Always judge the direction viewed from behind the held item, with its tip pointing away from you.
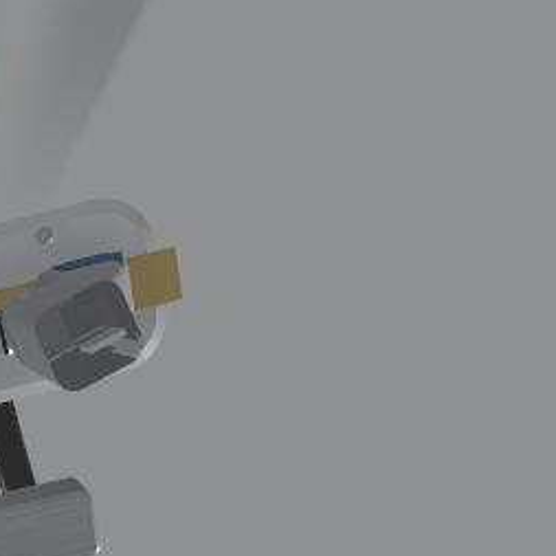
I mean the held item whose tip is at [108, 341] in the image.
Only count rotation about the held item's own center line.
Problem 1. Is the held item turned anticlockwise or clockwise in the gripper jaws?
clockwise
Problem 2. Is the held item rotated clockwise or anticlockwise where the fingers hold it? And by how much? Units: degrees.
clockwise, 14.9 deg
